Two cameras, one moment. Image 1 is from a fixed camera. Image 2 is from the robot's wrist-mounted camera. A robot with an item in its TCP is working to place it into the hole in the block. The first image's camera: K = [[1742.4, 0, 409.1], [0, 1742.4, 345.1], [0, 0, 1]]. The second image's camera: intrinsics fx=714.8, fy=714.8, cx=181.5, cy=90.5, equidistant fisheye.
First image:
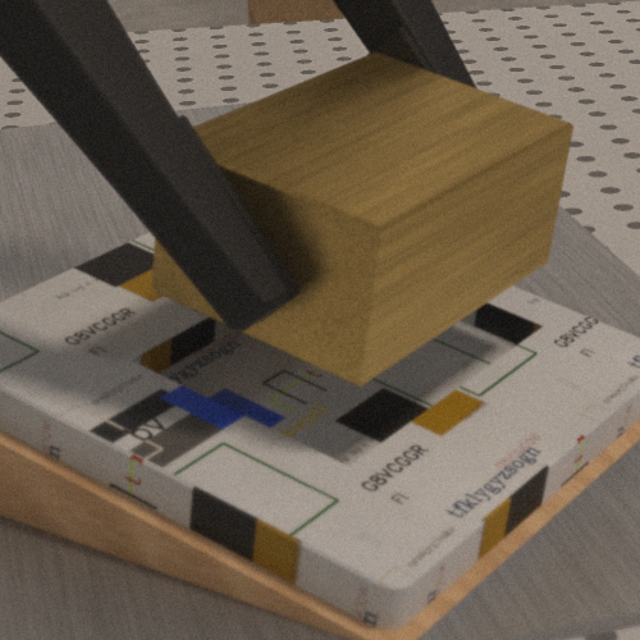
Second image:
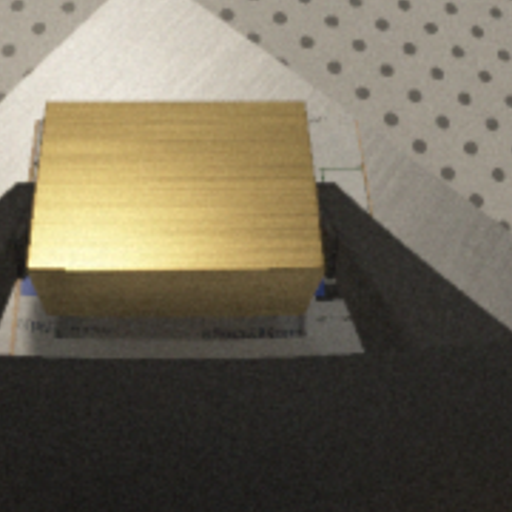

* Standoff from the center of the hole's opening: 12.1 mm
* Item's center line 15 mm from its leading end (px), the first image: (368, 198)
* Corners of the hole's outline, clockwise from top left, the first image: (130, 360), (344, 242), (543, 326), (348, 466)
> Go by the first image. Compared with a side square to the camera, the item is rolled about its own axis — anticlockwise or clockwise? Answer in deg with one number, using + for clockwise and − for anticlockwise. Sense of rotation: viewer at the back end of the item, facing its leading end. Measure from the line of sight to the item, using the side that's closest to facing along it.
31
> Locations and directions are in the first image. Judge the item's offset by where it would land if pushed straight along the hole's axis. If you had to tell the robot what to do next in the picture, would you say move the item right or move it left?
I'd say move it left.
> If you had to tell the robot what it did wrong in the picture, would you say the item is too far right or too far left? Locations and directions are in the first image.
I'd say it's too far right.
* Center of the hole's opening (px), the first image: (346, 342)
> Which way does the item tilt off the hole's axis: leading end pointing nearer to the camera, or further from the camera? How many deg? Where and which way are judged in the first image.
0°
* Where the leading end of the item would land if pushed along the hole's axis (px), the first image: (350, 339)
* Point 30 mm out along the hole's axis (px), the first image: (366, 184)
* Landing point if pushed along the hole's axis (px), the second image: (175, 257)
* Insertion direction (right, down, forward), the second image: [-0.01, 0.60, 0.80]
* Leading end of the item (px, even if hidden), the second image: (175, 236)
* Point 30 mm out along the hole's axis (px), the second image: (181, 201)
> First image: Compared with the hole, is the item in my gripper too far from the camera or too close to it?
It's too far from the camera.
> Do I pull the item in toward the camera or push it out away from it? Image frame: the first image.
Pull it in toward the camera, 1.0 mm.
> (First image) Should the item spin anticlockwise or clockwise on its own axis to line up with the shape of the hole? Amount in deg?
0°
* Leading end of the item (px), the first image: (358, 278)
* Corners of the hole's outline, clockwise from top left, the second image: (66, 181), (292, 181), (307, 337), (54, 337)
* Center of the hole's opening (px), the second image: (180, 257)
